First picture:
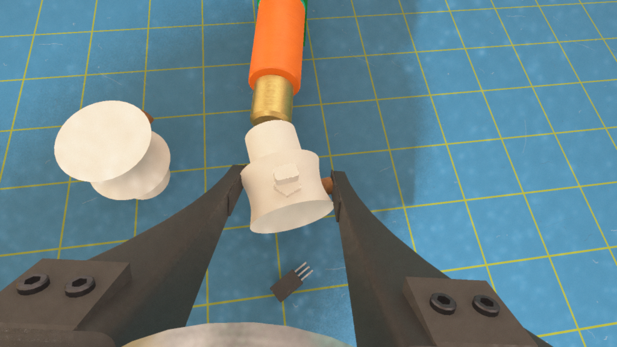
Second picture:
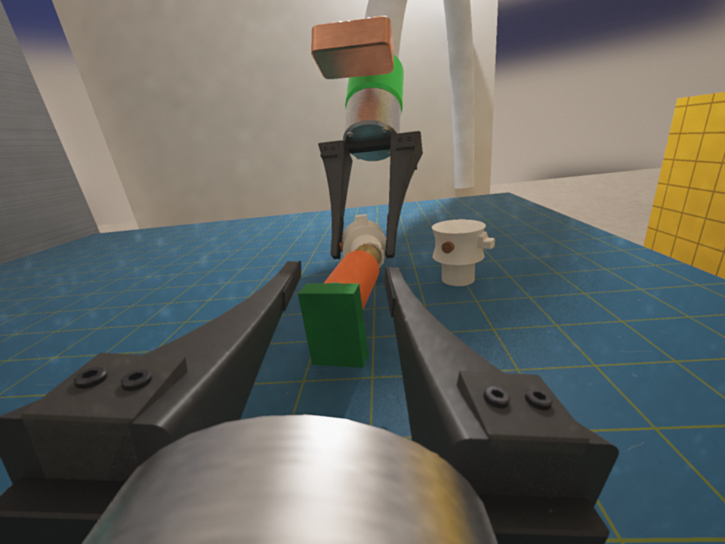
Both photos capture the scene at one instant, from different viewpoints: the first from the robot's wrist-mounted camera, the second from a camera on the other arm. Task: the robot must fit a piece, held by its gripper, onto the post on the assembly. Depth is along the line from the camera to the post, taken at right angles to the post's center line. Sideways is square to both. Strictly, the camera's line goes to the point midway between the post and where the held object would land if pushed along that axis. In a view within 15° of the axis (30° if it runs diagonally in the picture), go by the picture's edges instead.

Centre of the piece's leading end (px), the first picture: [270, 134]
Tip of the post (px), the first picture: [270, 125]
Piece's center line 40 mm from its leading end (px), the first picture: [290, 206]
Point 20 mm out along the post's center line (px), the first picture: [266, 160]
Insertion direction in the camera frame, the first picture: [0.04, -0.92, 0.38]
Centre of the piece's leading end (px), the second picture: [368, 257]
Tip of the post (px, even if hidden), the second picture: [367, 256]
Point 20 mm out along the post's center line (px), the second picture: [372, 248]
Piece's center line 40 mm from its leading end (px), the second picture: [363, 242]
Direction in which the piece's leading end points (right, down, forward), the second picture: [0.10, 0.39, -0.91]
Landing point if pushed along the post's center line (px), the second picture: [367, 259]
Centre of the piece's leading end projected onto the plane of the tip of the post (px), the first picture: [270, 127]
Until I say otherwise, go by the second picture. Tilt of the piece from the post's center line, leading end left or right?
Right
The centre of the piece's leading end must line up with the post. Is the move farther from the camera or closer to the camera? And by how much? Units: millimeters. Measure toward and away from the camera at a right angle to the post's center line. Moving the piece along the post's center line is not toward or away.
Closer, 2.4 mm
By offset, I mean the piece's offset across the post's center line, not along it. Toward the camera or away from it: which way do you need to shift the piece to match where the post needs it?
Toward
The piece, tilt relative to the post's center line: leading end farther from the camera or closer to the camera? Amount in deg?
Closer, 9°
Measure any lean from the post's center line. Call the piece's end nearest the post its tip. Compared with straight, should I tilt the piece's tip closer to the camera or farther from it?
Farther from the camera.
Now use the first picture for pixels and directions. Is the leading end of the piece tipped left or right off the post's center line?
Left
